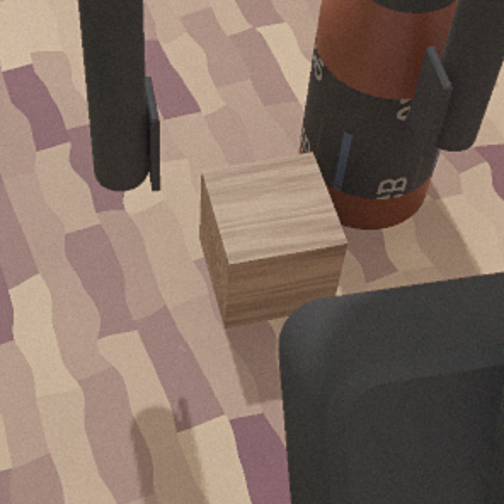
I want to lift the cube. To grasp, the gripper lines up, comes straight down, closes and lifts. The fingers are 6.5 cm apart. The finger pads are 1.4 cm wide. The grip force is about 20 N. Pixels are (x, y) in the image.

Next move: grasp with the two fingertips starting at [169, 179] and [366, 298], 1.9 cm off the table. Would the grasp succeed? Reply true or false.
true
